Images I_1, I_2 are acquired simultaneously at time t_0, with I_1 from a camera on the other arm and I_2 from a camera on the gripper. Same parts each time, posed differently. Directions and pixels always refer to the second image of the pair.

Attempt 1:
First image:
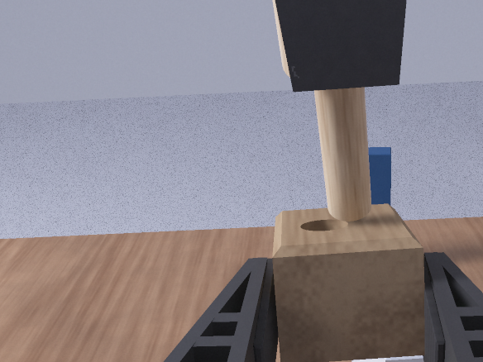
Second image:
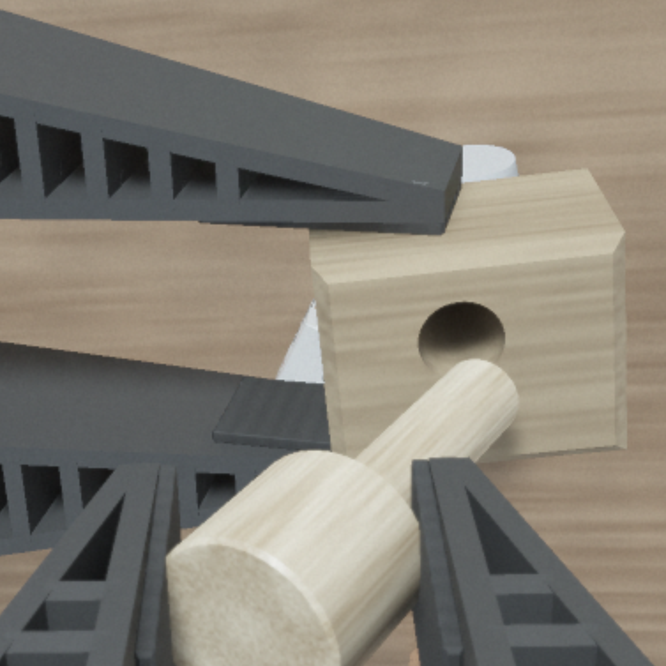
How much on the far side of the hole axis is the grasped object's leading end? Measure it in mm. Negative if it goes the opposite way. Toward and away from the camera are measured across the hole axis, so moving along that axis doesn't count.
6
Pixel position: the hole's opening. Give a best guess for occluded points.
(461, 341)

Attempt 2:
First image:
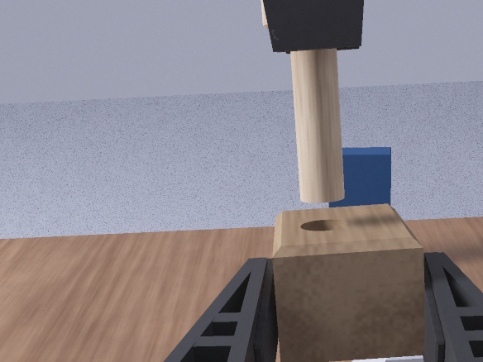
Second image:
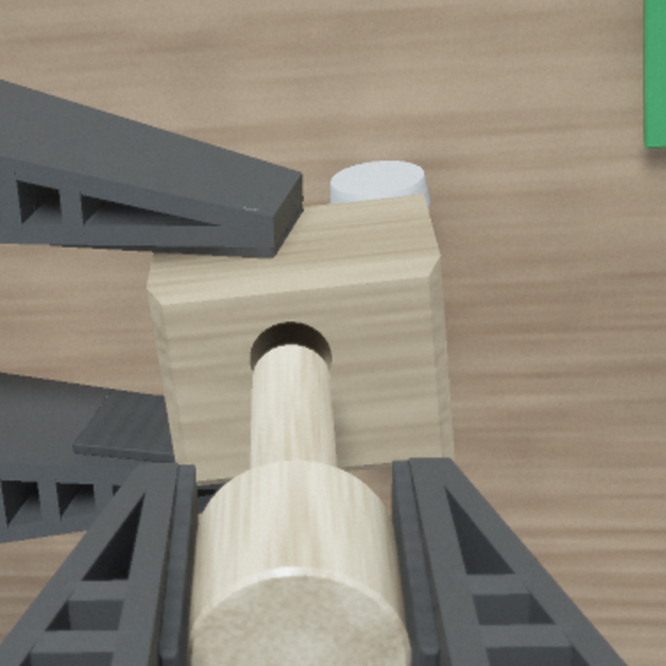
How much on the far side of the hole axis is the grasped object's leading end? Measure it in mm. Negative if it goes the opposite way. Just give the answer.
0
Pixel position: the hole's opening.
(290, 358)

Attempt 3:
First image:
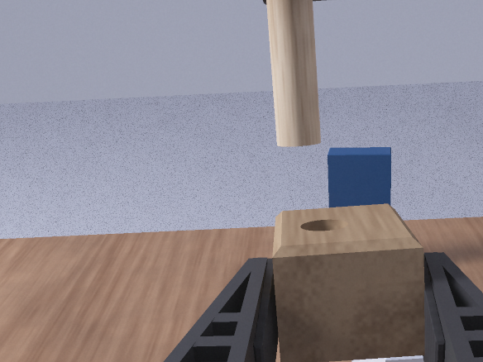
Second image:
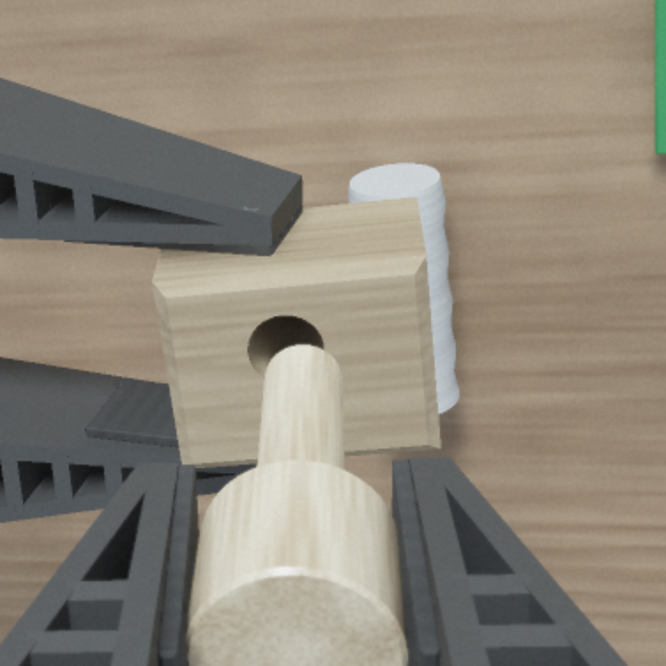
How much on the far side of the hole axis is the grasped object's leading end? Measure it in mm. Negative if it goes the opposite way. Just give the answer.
-5
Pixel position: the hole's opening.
(286, 350)

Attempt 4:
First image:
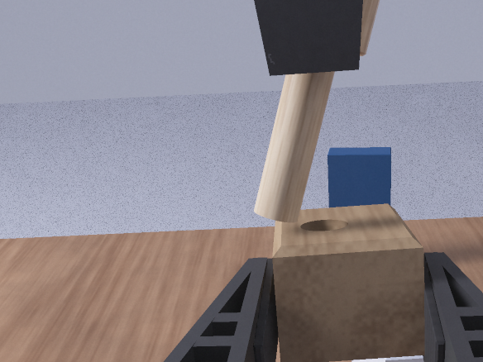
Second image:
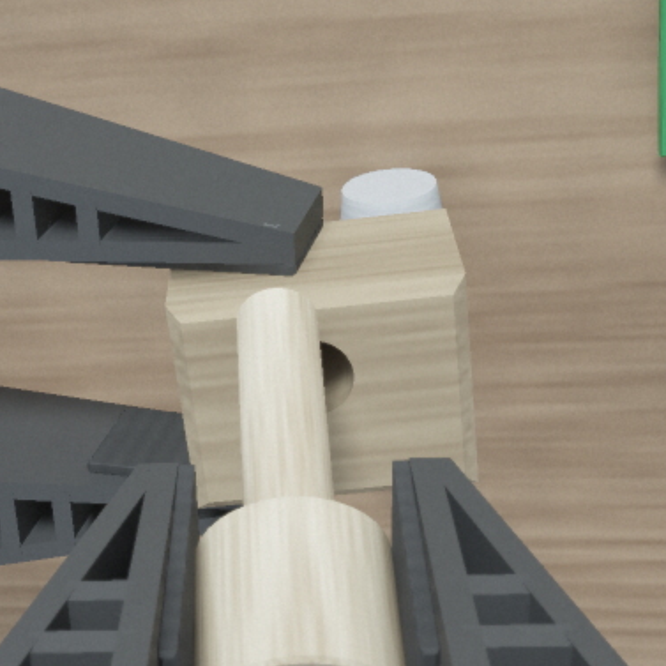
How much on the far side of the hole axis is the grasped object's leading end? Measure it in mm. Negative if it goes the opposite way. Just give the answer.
-10
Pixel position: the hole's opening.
(311, 378)
